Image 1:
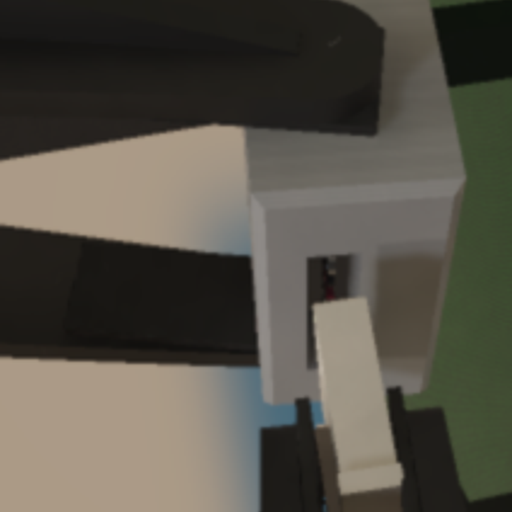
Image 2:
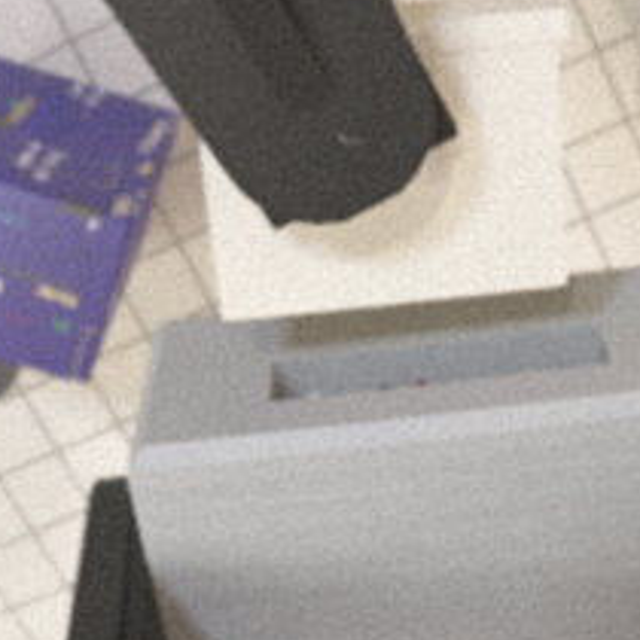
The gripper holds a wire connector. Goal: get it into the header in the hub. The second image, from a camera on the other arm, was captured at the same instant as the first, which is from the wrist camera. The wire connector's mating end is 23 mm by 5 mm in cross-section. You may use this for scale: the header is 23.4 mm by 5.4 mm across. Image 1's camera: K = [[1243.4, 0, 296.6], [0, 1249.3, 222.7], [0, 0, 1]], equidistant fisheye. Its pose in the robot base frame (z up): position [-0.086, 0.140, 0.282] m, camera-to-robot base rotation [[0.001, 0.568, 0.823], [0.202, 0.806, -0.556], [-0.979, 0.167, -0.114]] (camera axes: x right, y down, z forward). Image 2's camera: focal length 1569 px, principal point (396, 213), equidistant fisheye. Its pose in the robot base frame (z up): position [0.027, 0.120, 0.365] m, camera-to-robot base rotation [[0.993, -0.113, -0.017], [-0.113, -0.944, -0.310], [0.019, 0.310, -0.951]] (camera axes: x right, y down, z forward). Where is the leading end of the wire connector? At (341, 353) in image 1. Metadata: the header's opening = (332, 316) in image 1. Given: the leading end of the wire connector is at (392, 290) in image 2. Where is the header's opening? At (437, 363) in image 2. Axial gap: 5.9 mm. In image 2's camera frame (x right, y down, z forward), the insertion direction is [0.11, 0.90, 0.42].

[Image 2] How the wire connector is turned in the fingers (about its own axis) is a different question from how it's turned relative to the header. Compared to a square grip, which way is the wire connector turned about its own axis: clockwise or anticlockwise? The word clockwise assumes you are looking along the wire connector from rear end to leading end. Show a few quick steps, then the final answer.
Across its leading end, its midline runs from (224, 308) to (559, 272)
Square in the fingers, that would run from (224, 310) to (558, 270)
So it's rolled about 2° clockwise
So: clockwise
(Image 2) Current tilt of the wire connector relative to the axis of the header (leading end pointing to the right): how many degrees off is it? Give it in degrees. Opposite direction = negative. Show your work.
Leading end at (392, 290)
10 mm back along its center line: (380, 152)
If it were straight, that would be at (375, 155)
The difference has a component of 5.4 px to the right
At about 15.32 px/mm, that's 5.4 / 15.32 = 0.4 mm
Its rear end leans asin(0.4 / 10) = 2° that way, so its leading end points to the left
So: -2
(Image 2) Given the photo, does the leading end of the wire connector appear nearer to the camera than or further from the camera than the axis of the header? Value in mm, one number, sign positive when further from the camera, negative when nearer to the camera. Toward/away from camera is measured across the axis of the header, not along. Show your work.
Image 2: leading end at (392, 290), header at (437, 363)
Image 1: leading end at (341, 353), header at (332, 316)
Let g be the gap along the axis, d the offset away from image 2's camera, and s the offset to the right in image 2
s ≈ -2.4 mm
In image 2 it looks 5.2 mm out along the axis: 0.86 g + 0.51 d + 0.01 s = 5.2
In image 1 it looks 0.6 mm across the axis (right is positive): 1.0 d - 0.07 s = 0.6
Solving: g = 5.8 mm, d = 0.4 mm
So: 0.4
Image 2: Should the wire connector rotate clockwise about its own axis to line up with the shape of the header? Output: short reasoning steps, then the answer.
Across its leading end, its midline runs from (224, 308) to (559, 272)
Matched to the header, that would run from (224, 304) to (561, 276)
So it's rolled about 3° anticlockwise
So: yes
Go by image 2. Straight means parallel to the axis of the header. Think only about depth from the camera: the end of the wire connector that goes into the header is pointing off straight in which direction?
Toward the camera
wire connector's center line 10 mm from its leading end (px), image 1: (357, 444)
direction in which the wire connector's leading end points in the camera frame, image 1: [-0.14, -0.83, 0.53]
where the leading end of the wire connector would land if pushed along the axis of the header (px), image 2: (402, 364)
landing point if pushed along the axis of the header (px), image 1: (336, 303)
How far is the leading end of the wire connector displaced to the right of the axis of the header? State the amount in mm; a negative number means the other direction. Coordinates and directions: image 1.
0.6
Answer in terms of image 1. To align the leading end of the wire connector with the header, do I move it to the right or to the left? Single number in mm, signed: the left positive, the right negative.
0.6
